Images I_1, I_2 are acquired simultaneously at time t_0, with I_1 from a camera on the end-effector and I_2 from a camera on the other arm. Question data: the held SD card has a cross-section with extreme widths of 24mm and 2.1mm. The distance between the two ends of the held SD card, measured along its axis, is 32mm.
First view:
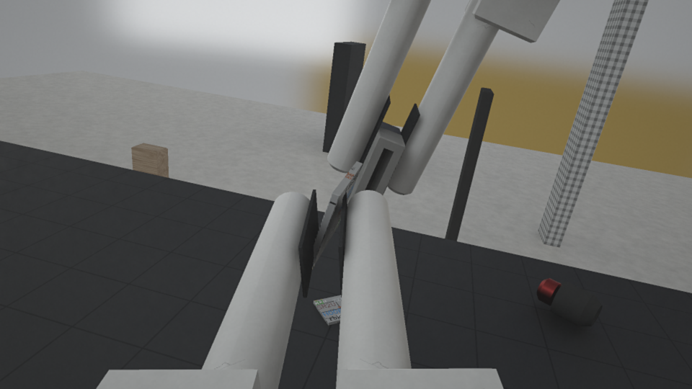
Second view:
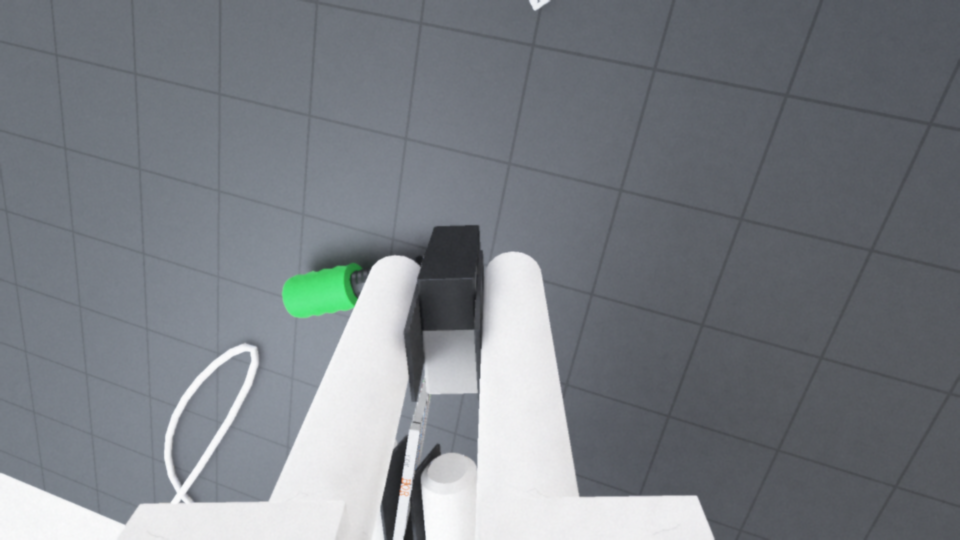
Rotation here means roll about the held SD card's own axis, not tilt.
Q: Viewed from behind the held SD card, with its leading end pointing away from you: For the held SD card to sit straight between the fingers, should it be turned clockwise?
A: no

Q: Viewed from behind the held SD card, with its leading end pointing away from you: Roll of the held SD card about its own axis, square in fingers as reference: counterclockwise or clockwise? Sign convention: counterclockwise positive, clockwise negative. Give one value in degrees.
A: -22.0

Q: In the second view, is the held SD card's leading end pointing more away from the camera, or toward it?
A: toward

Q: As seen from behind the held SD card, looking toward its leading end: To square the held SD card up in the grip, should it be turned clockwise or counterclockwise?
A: counterclockwise

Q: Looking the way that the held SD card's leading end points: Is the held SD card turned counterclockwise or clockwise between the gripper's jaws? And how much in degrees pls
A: 22.0° clockwise
